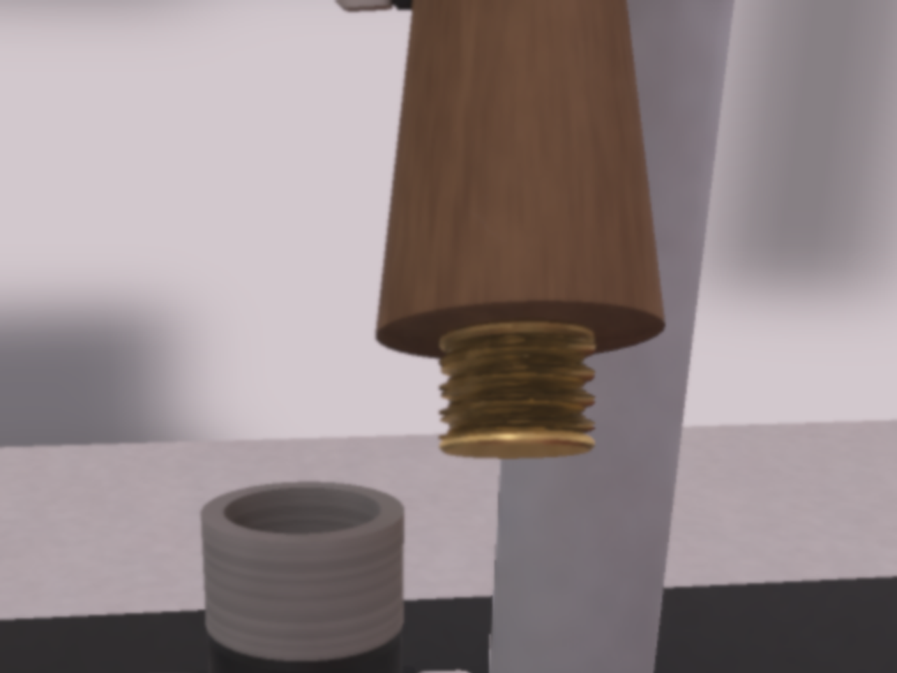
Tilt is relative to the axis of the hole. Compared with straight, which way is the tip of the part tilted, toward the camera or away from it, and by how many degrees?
Toward the camera, 20.2°
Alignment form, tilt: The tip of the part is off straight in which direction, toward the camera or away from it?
The tip is off straight by 20.2° toward the camera.
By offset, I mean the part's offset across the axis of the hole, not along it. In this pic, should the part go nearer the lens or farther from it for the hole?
Farther
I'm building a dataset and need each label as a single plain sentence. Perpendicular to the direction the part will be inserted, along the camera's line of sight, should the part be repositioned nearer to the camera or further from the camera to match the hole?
It should be repositioned further from the camera.
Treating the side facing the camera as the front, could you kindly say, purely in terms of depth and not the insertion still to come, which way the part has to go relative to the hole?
Toward the back
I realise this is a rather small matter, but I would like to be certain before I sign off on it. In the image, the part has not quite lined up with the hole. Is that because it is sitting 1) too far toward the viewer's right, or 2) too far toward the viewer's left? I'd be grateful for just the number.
1
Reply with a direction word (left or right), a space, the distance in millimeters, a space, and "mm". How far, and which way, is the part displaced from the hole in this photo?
right 22 mm
